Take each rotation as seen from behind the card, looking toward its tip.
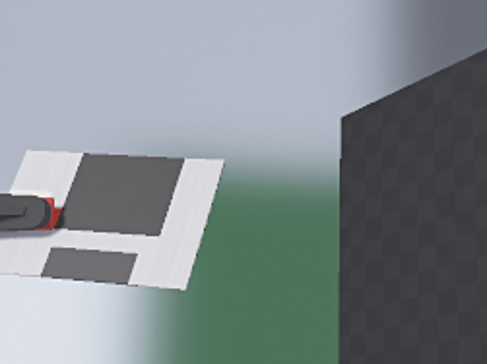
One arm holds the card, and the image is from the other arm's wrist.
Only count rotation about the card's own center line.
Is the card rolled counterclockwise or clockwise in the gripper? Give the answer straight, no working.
Counterclockwise
